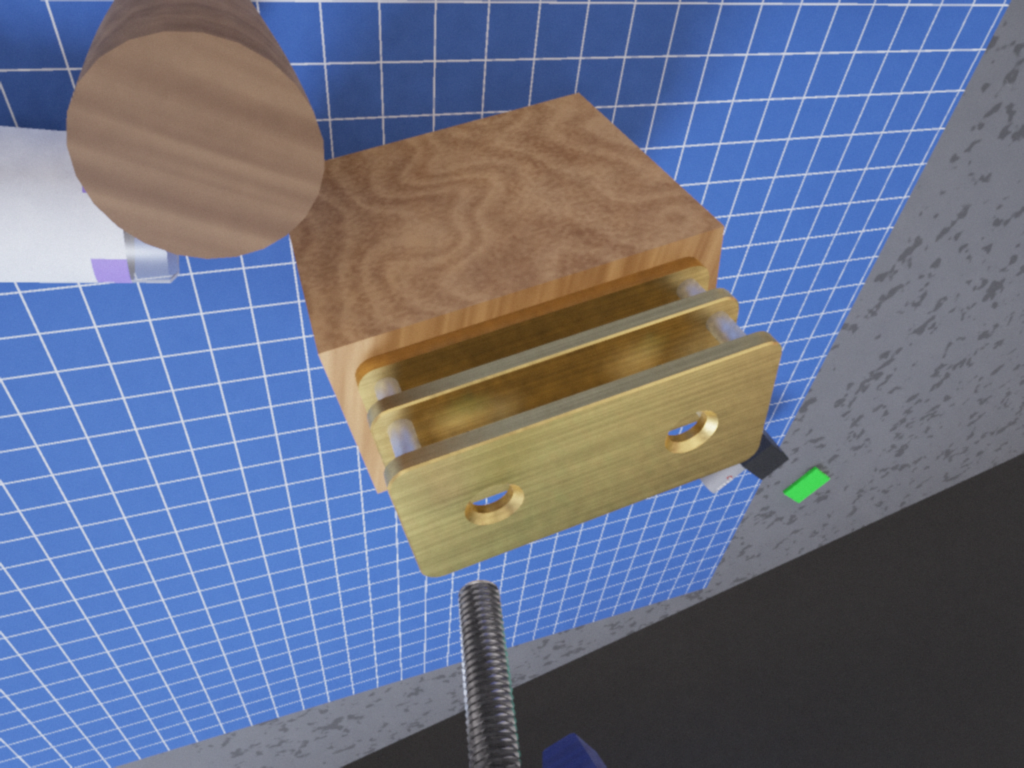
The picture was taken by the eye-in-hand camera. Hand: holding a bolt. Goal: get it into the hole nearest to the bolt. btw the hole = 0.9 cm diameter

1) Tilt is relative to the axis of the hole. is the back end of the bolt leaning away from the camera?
no

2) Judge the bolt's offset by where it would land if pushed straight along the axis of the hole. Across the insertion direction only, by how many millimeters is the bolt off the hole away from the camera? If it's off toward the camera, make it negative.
+5.6 mm

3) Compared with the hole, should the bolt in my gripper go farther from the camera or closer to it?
It should go closer to the camera.

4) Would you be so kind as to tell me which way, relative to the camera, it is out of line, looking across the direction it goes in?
Away from the camera

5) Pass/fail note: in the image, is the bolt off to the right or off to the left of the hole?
Off to the left

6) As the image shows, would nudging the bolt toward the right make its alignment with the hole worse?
No

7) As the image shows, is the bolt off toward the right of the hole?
No

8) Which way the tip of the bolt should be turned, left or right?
It should be turned to the left.

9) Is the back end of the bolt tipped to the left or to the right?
left
